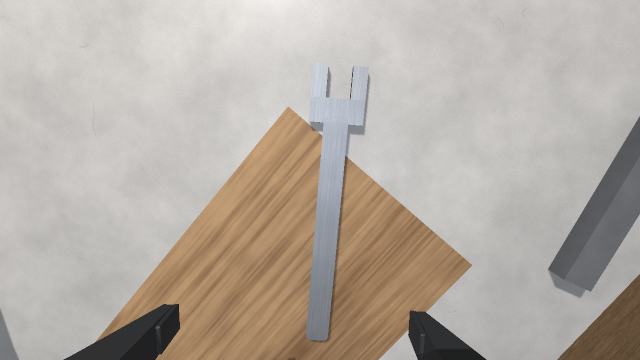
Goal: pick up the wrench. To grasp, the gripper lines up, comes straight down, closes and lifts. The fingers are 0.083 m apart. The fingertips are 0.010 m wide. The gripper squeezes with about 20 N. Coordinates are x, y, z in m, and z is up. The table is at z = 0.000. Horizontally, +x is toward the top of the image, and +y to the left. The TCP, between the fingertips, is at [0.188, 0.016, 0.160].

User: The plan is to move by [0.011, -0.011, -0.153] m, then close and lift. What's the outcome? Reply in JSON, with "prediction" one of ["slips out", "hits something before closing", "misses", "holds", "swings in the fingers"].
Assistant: {"prediction": "holds"}

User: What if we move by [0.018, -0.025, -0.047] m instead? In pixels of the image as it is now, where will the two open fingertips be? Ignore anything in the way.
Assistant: [269, 229] and [439, 233]

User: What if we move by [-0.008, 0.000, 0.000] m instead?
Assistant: [181, 337] and [407, 344]

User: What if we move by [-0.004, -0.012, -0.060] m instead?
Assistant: [250, 261] and [403, 265]

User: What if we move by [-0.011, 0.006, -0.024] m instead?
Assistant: [192, 308] and [381, 314]
